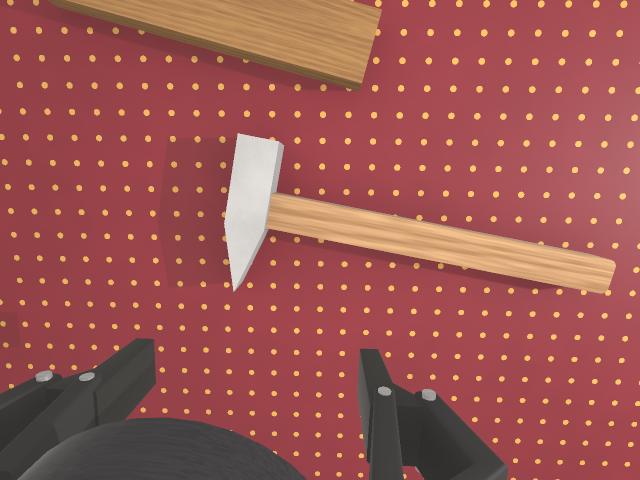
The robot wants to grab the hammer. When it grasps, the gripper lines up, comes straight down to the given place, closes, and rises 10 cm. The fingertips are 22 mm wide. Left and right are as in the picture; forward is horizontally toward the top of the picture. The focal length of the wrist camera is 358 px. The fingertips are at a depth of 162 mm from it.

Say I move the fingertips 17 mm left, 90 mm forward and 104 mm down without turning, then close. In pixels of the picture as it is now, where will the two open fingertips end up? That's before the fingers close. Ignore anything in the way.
(193, 168) and (324, 172)

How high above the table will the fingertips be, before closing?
7 mm

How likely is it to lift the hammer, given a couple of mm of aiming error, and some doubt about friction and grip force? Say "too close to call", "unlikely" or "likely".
likely

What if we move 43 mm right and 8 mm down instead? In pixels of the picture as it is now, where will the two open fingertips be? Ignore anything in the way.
(253, 355) and (450, 364)

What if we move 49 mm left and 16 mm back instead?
(52, 392) and (250, 401)
